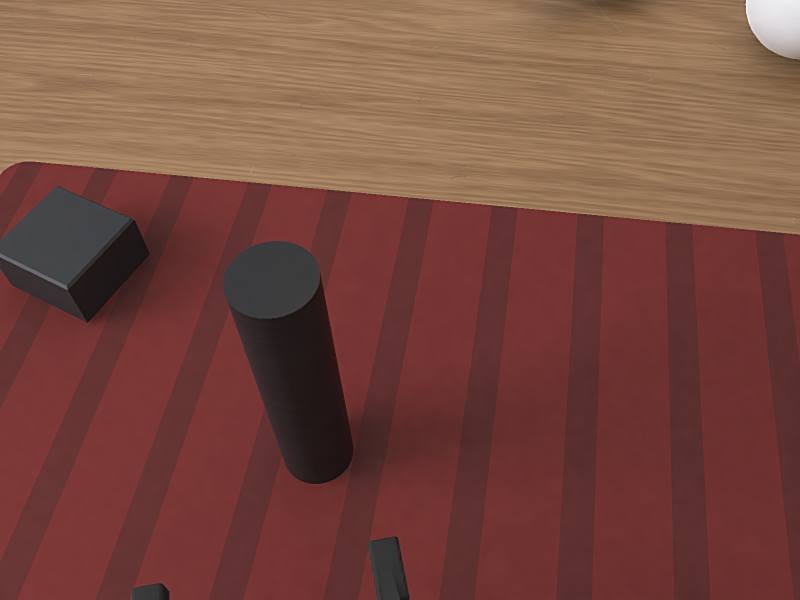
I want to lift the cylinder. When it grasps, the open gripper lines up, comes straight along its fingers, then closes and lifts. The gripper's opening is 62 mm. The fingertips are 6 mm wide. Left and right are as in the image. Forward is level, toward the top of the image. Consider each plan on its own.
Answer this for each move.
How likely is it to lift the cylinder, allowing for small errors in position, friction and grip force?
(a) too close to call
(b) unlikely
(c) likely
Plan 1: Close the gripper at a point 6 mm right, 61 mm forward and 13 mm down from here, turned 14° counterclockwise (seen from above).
a
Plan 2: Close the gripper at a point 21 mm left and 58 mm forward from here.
b
